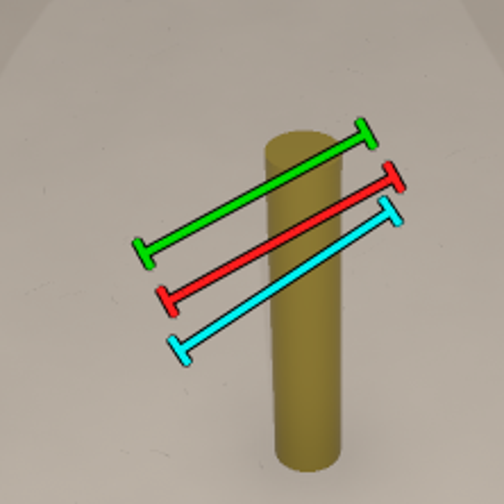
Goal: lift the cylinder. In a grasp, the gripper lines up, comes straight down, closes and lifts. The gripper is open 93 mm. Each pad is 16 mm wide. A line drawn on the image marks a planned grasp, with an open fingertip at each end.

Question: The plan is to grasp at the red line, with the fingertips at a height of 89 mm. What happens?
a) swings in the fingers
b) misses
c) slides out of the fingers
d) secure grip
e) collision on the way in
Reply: d
